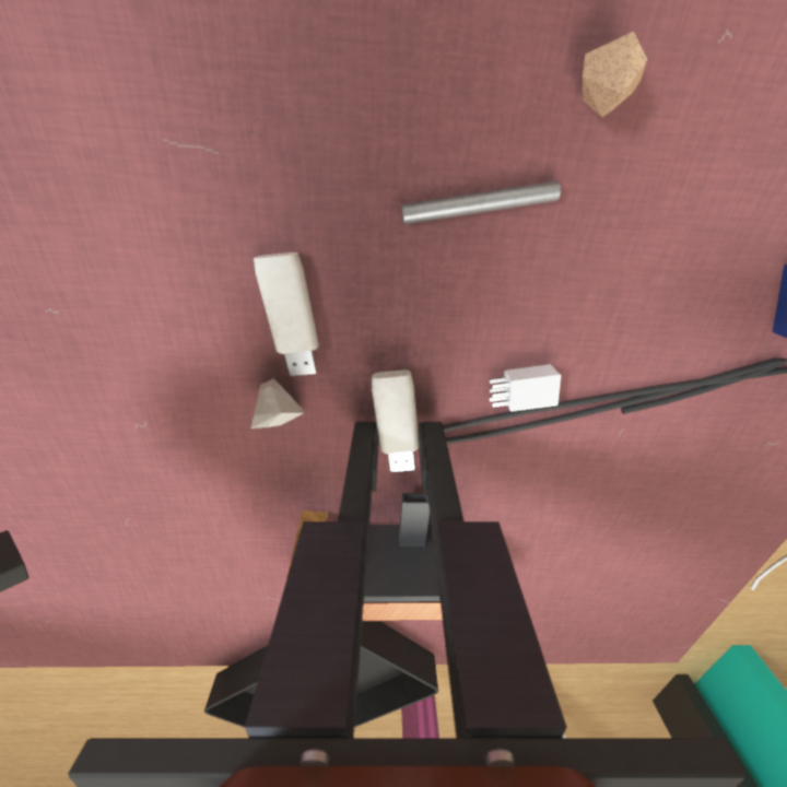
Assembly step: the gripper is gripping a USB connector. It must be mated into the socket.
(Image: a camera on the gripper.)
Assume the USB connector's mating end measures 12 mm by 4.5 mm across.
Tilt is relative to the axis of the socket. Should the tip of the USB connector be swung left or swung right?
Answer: It should be swung left.
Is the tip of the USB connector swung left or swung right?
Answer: It's swung right.
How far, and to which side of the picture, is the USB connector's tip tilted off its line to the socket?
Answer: 9° to the right
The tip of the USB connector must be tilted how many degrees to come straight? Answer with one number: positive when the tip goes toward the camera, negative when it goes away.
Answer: -3°
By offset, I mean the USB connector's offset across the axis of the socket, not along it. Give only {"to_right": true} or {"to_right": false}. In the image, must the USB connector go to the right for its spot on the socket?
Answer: {"to_right": true}
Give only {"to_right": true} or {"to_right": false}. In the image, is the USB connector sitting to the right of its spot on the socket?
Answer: {"to_right": false}
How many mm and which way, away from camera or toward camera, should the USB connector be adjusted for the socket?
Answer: 2.9 mm away from the camera.
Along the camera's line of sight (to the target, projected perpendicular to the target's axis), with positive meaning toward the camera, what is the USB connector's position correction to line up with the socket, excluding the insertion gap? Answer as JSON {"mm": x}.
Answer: {"mm": -2.9}
